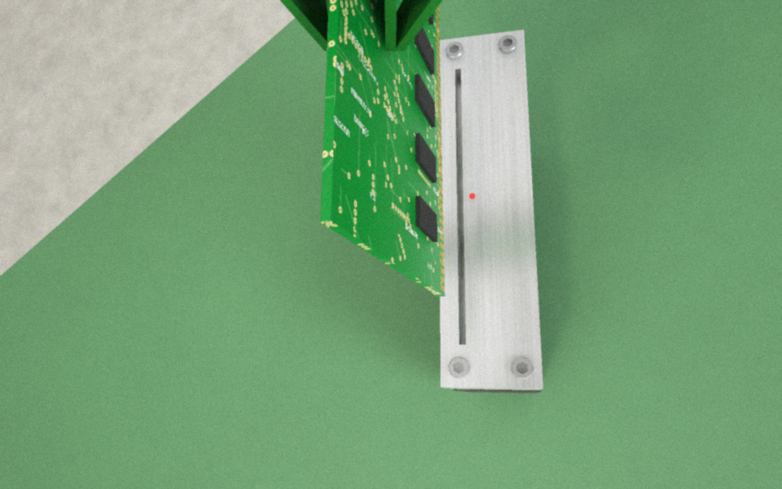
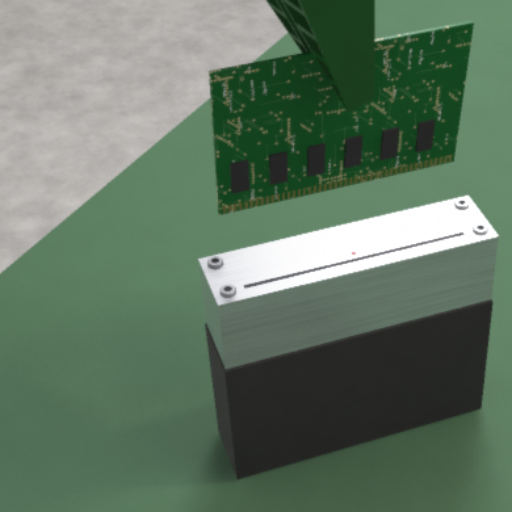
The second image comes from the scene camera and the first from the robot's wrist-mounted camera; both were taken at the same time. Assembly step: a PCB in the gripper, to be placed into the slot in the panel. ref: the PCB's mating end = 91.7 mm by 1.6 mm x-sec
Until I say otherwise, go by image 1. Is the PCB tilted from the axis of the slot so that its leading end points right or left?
Right

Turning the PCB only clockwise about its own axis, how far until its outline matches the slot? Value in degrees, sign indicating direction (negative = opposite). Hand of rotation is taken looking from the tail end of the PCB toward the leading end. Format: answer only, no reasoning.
+1

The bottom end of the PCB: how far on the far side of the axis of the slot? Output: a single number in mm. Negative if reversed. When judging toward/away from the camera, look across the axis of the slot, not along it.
+7.5

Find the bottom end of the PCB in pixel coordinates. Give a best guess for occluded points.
(438, 119)

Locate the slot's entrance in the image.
(460, 197)

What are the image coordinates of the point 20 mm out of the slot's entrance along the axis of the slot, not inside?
(452, 172)

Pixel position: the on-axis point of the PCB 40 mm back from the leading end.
(384, 23)

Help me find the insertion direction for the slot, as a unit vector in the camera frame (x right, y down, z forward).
[0.22, 0.26, 0.94]

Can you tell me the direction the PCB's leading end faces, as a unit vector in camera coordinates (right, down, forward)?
[0.34, 0.25, 0.91]

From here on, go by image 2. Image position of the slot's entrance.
(357, 259)

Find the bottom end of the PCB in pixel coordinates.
(339, 186)

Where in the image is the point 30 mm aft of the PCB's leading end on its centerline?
(342, 122)

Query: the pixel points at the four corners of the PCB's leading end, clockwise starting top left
(224, 211), (446, 160), (448, 163), (225, 214)

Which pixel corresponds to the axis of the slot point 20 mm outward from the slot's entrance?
(357, 219)

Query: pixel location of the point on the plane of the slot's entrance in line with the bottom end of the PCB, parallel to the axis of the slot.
(340, 265)

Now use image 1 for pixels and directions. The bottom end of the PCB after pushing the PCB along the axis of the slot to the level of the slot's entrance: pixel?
(455, 175)
